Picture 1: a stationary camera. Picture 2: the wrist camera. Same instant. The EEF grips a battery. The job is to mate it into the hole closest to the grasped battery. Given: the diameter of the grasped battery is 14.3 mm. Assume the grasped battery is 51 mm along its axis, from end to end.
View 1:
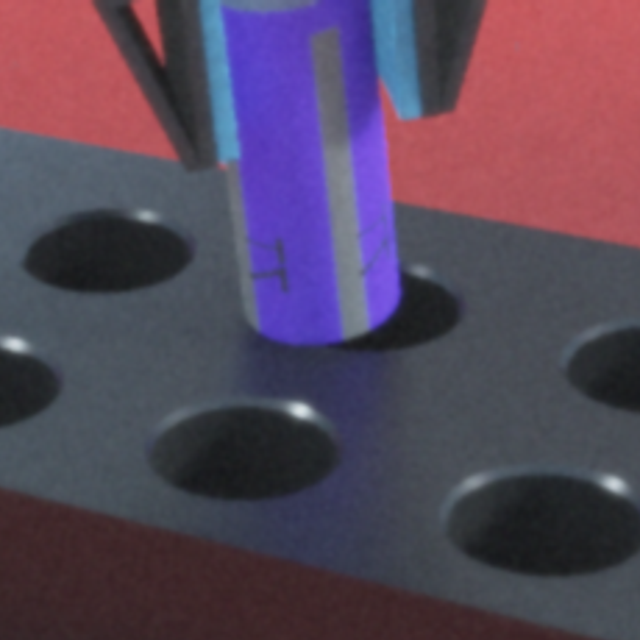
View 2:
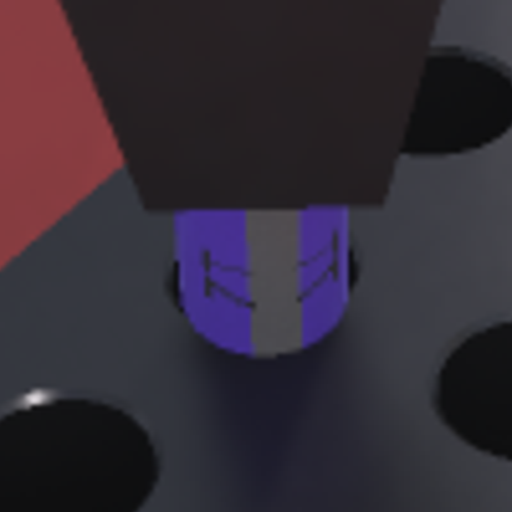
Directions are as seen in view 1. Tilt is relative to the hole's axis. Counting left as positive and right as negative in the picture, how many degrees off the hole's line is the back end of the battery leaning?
6°

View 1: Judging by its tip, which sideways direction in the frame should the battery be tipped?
Left

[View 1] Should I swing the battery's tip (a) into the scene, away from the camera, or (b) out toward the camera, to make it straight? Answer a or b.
b

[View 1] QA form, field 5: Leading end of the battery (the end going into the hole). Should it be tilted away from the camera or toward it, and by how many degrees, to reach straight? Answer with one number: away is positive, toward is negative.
-6°

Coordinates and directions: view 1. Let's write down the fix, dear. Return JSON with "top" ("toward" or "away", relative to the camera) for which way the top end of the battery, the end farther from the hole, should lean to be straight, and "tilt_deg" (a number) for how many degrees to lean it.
{"top": "away", "tilt_deg": 6}

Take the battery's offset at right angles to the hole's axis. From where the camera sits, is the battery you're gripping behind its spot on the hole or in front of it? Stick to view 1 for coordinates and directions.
In front

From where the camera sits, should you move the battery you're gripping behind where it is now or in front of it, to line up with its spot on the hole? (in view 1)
Behind

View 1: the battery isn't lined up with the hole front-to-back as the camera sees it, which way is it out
forward, toward the camera

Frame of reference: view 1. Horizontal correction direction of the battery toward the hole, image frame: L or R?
R
